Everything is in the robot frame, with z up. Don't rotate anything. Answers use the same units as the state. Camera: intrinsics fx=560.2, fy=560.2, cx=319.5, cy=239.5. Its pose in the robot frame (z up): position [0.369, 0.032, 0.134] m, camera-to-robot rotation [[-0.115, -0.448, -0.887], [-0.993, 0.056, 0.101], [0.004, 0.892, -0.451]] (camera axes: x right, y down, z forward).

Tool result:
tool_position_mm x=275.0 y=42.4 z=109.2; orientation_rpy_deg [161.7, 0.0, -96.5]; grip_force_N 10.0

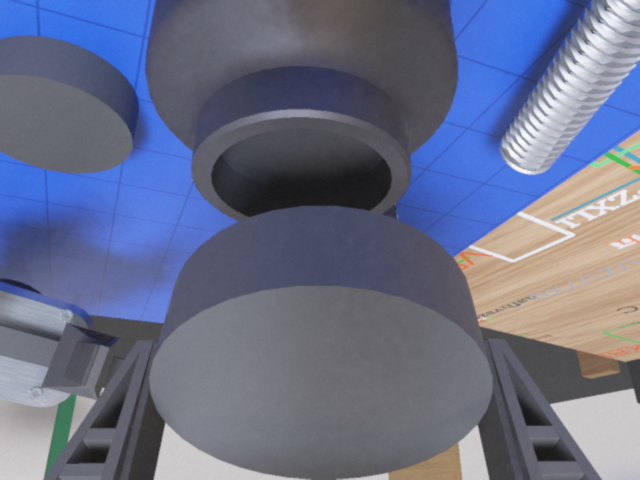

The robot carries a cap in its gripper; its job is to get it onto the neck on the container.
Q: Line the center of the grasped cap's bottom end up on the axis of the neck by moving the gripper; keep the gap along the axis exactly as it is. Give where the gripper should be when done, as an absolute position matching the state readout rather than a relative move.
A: x=268.9 y=47.1 z=109.2
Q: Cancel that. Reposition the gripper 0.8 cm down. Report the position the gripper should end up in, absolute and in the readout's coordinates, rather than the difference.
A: x=275.0 y=42.4 z=101.2
